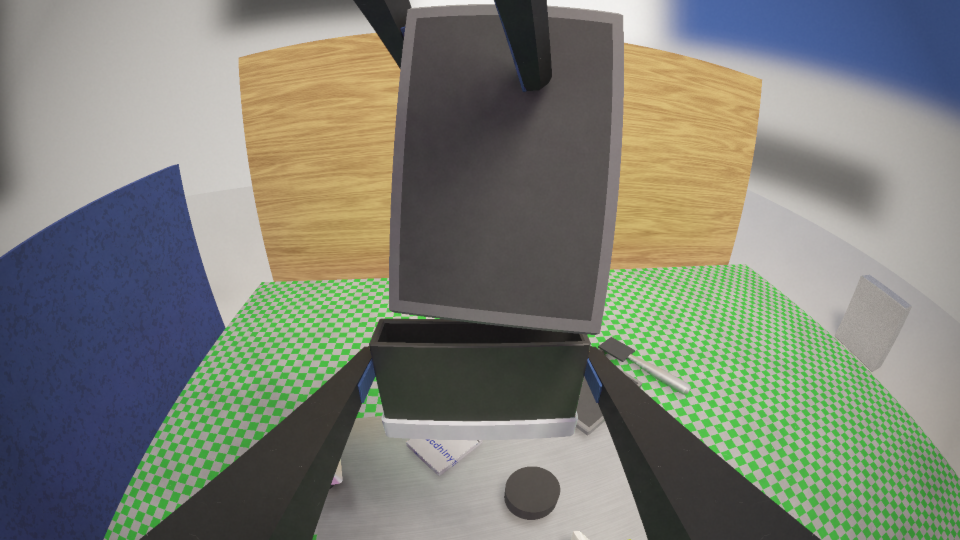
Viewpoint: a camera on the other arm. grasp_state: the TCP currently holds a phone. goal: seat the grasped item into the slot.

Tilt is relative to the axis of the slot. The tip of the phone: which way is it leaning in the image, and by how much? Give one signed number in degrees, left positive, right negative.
3°
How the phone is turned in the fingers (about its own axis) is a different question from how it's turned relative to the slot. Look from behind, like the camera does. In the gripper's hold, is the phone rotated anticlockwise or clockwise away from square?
It's rotated anticlockwise by 31 degrees.
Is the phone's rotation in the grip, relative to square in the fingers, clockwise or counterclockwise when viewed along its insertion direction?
Counterclockwise
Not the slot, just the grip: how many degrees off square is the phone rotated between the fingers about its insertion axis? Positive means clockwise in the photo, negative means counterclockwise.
-31°
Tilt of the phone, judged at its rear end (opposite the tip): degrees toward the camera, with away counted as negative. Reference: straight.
-12°
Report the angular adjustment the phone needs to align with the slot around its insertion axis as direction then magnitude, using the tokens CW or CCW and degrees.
CCW 10
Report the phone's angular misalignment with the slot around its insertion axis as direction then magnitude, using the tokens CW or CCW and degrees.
CW 10
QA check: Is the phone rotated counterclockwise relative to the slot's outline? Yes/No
No
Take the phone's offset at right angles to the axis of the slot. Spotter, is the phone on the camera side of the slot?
Yes
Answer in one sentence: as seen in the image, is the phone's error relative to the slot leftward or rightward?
Its error is rightward.
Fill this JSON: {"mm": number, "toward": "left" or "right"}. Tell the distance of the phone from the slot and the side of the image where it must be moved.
{"mm": 4.3, "toward": "left"}
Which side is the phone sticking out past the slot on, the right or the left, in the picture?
right
